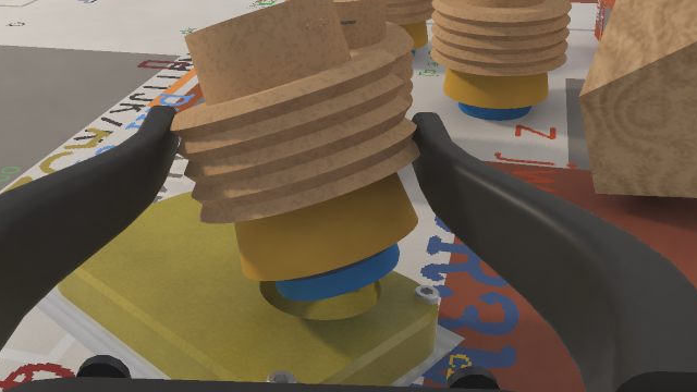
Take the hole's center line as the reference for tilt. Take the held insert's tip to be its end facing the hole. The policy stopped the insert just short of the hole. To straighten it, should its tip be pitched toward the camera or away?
Its tip should be pitched away from the camera.
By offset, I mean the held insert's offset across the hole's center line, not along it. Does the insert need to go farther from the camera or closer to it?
Farther from the camera, by 8.1 mm.
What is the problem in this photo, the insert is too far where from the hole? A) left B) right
B
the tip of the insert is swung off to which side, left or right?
right
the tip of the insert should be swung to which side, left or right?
left
